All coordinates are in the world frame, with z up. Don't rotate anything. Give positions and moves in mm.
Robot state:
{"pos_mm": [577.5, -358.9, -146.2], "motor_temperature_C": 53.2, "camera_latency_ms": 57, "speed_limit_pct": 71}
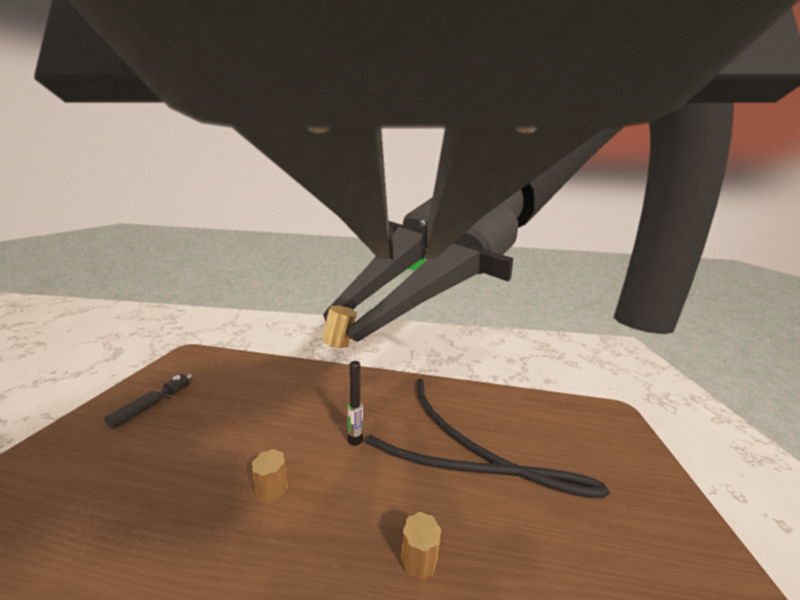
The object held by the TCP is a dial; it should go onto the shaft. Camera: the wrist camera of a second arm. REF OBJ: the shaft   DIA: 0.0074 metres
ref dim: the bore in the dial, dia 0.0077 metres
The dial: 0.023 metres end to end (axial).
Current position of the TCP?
[577.5, -358.9, -146.2]
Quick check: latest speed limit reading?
71%
